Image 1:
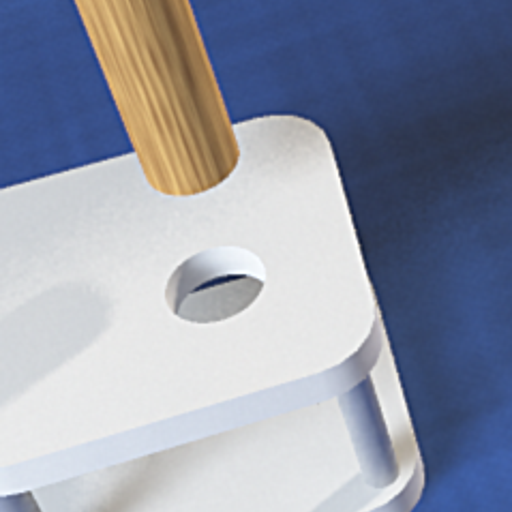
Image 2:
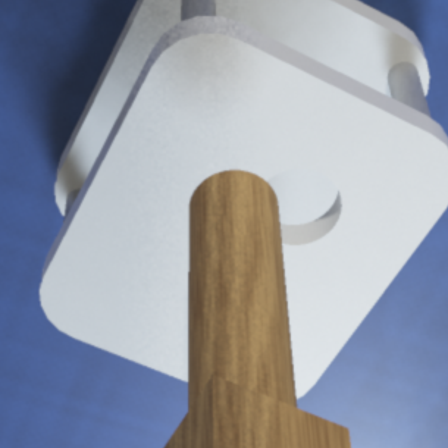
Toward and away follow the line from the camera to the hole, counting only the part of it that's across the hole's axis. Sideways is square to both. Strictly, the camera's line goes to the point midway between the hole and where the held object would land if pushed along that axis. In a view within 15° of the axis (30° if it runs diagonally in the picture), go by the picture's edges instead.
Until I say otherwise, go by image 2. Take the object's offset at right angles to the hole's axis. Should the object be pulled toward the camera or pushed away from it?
pushed

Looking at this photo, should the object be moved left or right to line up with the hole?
It should be moved right.

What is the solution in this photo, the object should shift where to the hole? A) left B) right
B

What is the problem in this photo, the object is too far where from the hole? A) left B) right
A
